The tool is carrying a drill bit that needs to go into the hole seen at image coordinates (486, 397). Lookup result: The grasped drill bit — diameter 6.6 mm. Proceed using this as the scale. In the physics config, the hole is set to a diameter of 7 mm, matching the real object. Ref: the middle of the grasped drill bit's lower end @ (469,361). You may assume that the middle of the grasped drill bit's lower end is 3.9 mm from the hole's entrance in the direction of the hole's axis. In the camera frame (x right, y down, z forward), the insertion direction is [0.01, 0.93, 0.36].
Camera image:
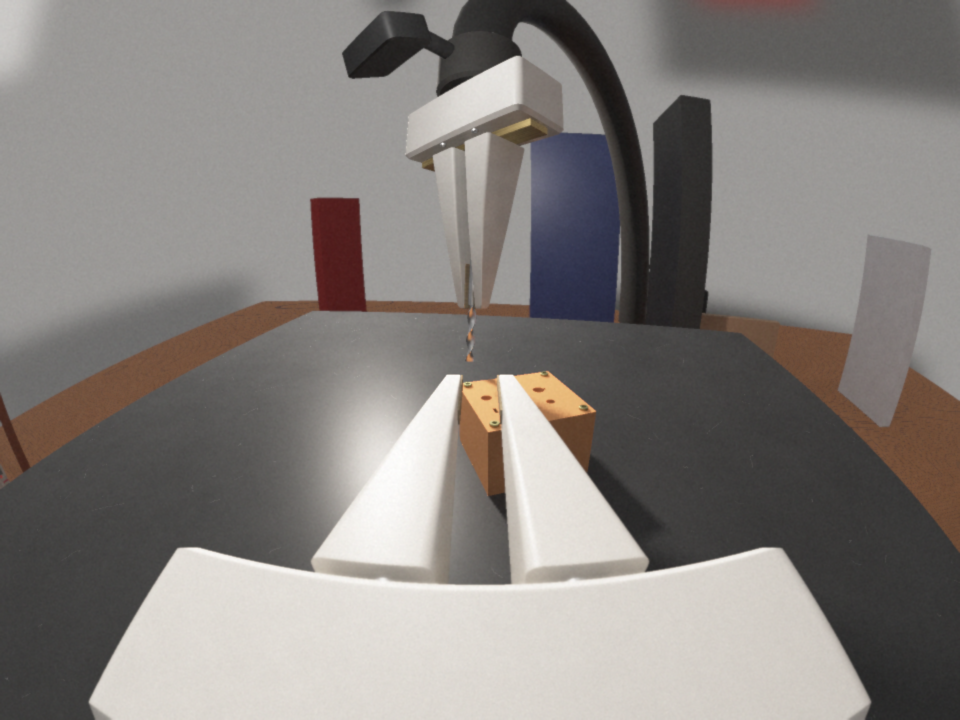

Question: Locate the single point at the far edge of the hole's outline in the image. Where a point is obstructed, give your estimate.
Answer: (486,395)
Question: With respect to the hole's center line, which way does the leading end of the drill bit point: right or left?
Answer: Left
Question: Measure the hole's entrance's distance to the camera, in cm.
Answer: 24.3 cm
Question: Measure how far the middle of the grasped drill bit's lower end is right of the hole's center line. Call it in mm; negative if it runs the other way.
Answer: -11
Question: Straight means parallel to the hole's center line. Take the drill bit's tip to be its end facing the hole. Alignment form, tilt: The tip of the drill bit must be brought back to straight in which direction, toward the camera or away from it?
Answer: The tip must be brought back 3° away from the camera.
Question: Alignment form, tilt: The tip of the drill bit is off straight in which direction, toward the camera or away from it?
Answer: The tip is off straight by 3° toward the camera.
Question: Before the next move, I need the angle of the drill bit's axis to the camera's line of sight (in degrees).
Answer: 72
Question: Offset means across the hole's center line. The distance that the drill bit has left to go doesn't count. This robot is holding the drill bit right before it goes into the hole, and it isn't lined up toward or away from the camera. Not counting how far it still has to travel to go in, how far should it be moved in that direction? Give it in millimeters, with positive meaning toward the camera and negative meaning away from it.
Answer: +53 mm
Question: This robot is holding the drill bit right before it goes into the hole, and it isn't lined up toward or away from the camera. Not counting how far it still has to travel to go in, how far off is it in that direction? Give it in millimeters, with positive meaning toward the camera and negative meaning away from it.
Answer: -53 mm
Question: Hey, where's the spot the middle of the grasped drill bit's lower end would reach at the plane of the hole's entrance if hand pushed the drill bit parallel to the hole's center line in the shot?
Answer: (469,365)
